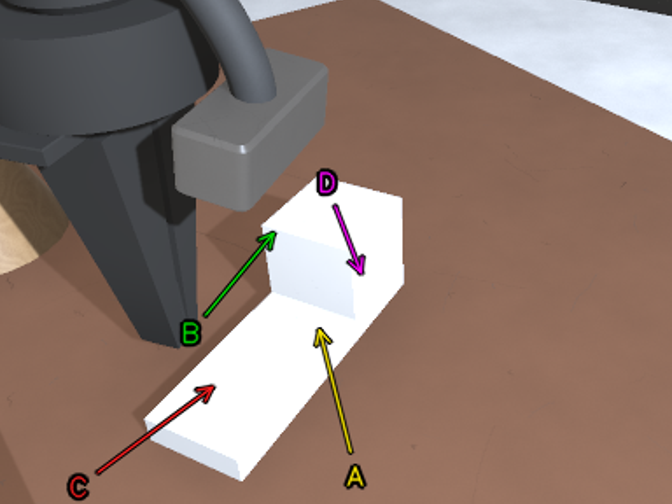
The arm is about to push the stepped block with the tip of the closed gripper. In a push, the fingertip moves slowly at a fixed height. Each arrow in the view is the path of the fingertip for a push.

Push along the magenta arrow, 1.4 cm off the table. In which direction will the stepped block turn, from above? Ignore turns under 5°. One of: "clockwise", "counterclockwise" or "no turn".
clockwise
